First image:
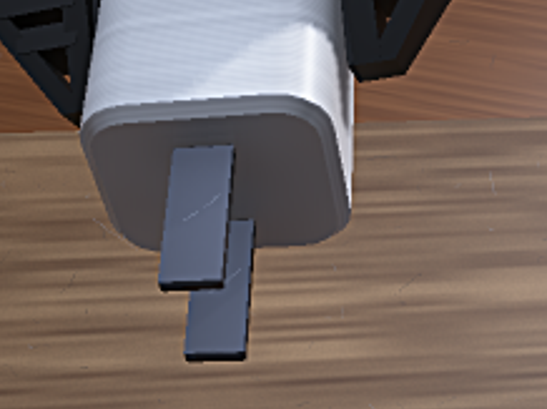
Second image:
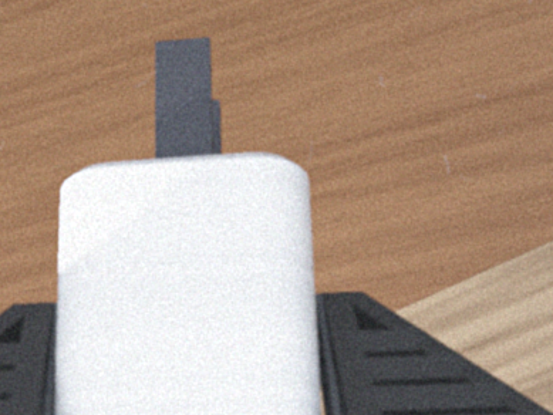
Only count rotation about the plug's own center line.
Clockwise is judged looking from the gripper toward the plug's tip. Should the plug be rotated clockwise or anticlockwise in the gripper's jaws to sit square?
Clockwise
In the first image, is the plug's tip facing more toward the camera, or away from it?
Toward
